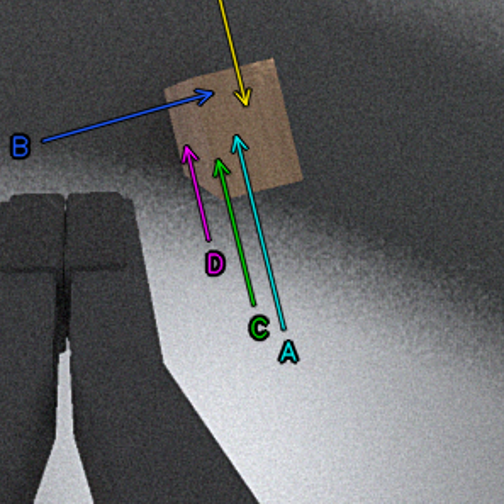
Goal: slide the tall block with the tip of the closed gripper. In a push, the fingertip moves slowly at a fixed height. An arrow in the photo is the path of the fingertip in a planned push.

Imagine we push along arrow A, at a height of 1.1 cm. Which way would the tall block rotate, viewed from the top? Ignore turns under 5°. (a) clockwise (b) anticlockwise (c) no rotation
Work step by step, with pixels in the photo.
The push goes from (283, 328) to (236, 137).
In the photo, it goes mostly up.
The center of mass is at (221, 126). Projected to the push's height, it's at (208, 125).
The push's line passes right of the center of mass.
Pushing up, right of the center of mass, turns it counterclockwise.
Answer: b
